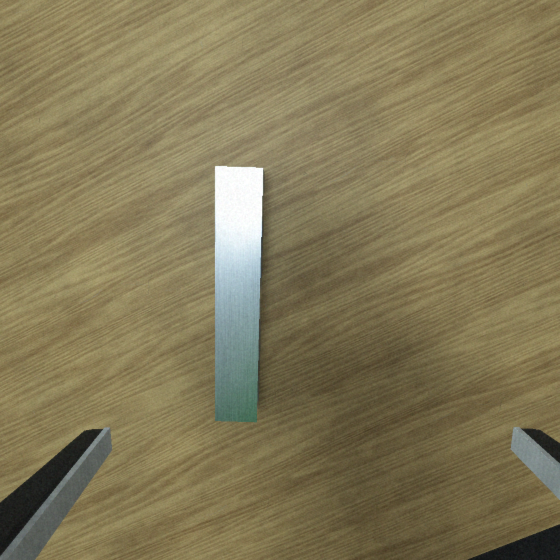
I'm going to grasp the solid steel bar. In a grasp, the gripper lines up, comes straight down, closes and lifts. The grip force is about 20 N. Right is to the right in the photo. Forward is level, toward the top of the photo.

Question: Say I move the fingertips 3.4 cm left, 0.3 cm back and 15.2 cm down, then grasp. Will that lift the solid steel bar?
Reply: Yes
